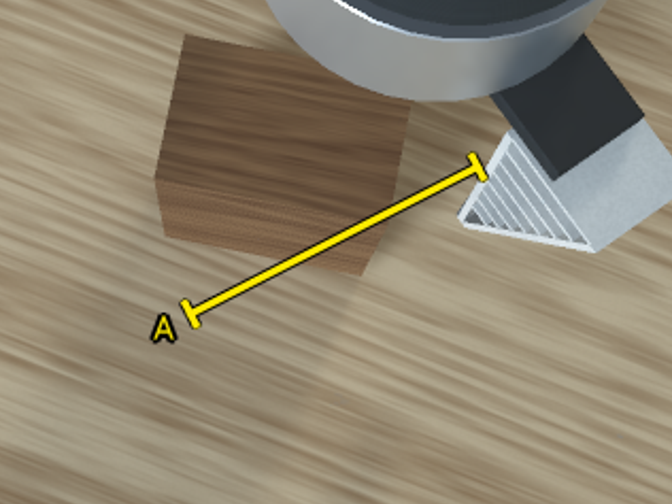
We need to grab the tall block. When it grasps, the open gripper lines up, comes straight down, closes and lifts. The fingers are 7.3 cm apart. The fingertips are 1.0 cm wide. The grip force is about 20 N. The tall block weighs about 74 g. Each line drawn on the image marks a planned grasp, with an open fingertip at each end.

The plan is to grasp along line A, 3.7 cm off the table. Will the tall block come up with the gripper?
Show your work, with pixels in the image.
Open fingertips: (190, 314) and (477, 166)
Way in: clear.
The fingers overlap it by 4.6 cm from their tips.
They meet a corner or a slope.
That's too steep for friction to hold.
Answer: No
